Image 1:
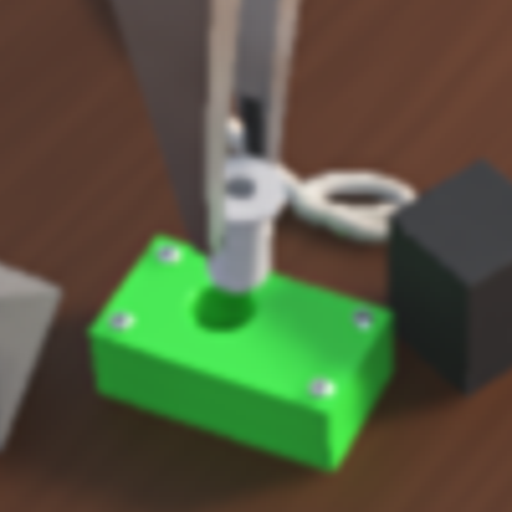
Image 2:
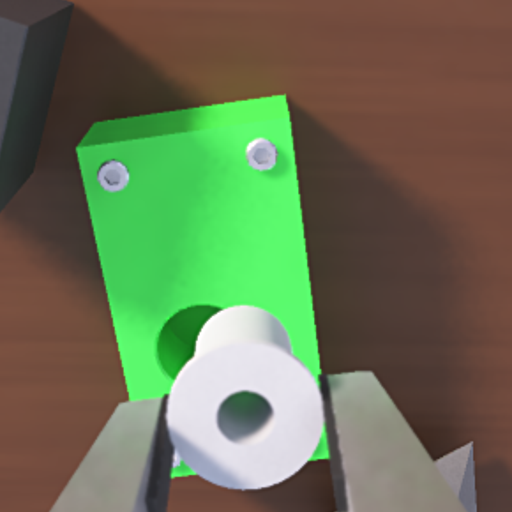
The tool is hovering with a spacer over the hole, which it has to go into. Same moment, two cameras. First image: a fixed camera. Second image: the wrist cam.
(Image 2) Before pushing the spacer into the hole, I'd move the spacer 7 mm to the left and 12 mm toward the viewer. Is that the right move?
Not yet. That move goes the wrong way. Swing the spacer's rear end 6 deg away from the viewer, pivoting on its tip. Move the spacer 7 mm to the left and 12 mm away from the viewer. Then push it straight in.
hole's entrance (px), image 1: (222, 306)
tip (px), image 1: (236, 267)
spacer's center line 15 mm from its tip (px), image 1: (238, 227)
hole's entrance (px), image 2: (203, 349)
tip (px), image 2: (243, 352)
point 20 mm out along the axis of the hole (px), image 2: (198, 396)
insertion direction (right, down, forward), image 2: [0.00, -0.43, 0.90]
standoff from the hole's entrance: 28 mm
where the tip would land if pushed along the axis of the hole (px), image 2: (244, 291)
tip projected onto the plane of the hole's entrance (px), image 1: (242, 343)
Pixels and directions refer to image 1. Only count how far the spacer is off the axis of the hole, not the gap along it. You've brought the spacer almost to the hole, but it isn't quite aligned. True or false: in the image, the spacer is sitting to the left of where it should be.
False
